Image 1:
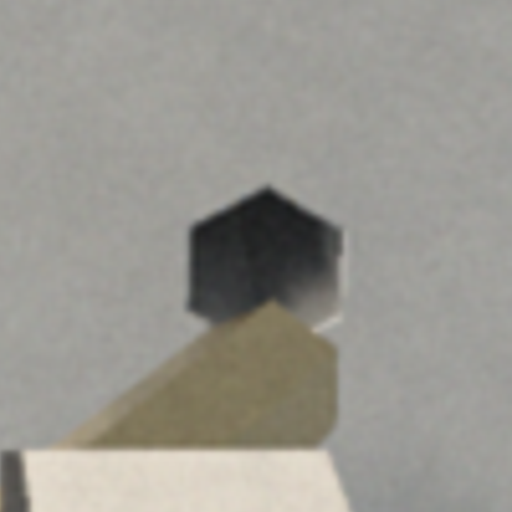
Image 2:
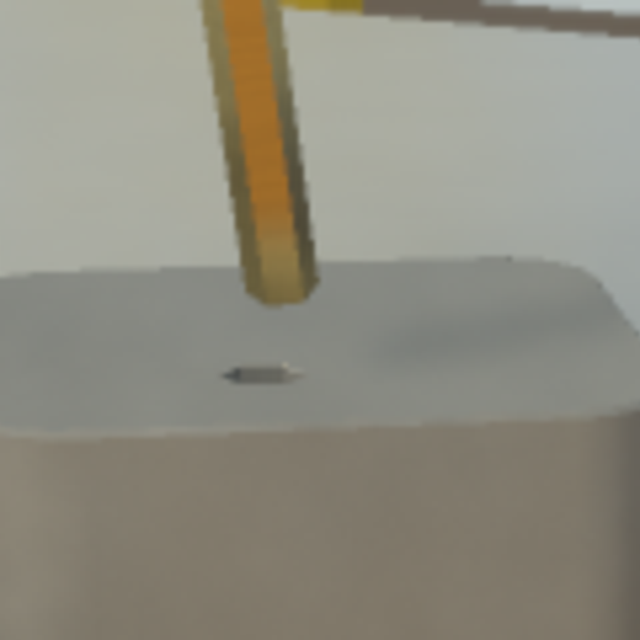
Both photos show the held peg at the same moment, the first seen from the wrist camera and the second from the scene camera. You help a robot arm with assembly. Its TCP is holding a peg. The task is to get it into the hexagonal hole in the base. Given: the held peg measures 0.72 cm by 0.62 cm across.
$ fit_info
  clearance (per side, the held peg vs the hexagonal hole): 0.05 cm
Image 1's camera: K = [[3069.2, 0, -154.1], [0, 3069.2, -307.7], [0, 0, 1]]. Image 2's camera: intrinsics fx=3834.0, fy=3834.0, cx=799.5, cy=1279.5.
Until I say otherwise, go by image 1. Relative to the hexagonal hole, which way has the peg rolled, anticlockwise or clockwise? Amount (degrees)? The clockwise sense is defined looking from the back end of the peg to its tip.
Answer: 0°
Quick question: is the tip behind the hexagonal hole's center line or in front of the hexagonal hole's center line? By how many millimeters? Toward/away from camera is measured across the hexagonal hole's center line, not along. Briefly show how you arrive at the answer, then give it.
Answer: Image 1: tip at (270, 379), hexagonal hole at (265, 271)
Image 2: tip at (282, 287), hexagonal hole at (264, 374)
Let g be the gap along the axis, d the offset away from image 1's camera, and s the offset to the right in image 1
s ≈ -0.7 mm
In image 1 it looks 4.7 mm out along the axis: 0.33 g + 0.95 d + 0.01 s = 4.7
In image 2 it looks 8.1 mm out along the axis: 0.97 g + 0.06 d + 0.23 s = 8.1
Solving: g = 8.4 mm, d = 2.0 mm
Answer: 2.0 mm behind
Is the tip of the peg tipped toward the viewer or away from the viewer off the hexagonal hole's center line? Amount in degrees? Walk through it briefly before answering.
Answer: Tip at (270, 379)
10 mm back along its center line: (207, 432)
If it were straight, that would be at (285, 465)
The difference has a component of 38.5 px toward the viewer
At about 22.85 px/mm, that's 38.5 / 22.85 = 1.7 mm
Its back end leans asin(1.7 / 10) = 10° that way, so its tip points away from the viewer
Answer: 10° away
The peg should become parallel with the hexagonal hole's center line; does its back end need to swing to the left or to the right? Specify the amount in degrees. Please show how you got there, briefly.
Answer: Tip at (270, 379)
10 mm back along its center line: (207, 432)
If it were straight, that would be at (285, 465)
The difference has a component of 70.2 px to the left
At about 23.91 px/mm, that's 70.2 / 23.91 = 2.9 mm
Its back end leans asin(2.9 / 10) = 17° that way, so its tip points to the right
Answer: 17° right
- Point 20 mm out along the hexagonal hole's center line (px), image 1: (295, 430)
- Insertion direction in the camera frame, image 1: [0.07, -0.14, 0.99]
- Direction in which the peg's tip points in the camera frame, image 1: [0.39, -0.02, 0.92]
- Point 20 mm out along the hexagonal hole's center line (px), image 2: (253, 164)
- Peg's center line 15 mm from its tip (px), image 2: (261, 147)
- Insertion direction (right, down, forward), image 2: [-0.01, 0.89, 0.45]
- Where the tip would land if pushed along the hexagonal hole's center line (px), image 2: (286, 374)
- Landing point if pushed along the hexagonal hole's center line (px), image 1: (259, 315)
